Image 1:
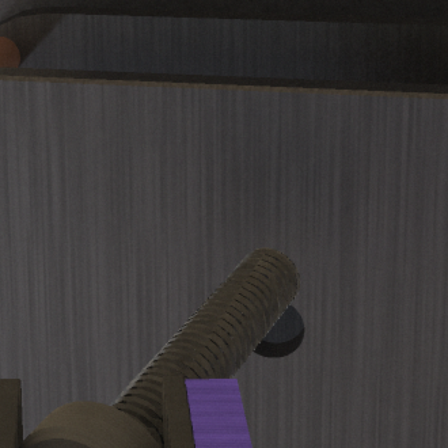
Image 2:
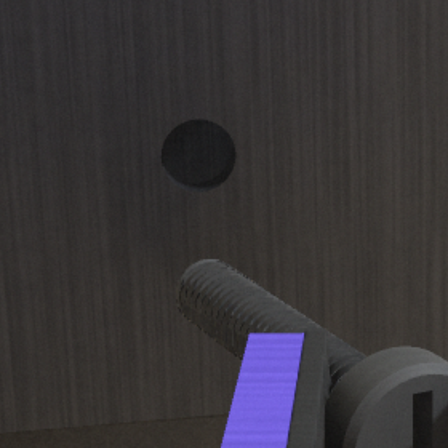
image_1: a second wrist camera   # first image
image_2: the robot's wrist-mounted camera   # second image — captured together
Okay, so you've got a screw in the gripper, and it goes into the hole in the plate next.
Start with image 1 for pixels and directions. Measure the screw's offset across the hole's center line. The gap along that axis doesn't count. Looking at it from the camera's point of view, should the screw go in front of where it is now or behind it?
behind
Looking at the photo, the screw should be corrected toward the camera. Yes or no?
No
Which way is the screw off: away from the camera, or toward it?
toward
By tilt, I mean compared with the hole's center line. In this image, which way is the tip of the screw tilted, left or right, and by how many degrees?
Right, 15 degrees
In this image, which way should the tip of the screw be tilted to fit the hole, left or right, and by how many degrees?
Left, 15 degrees
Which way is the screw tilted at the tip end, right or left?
Right
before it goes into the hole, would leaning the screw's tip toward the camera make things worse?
yes
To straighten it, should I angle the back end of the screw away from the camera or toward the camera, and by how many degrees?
Toward the camera, 3 degrees
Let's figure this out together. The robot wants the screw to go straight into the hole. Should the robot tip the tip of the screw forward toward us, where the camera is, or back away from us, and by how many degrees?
Back away from us, 3 degrees.
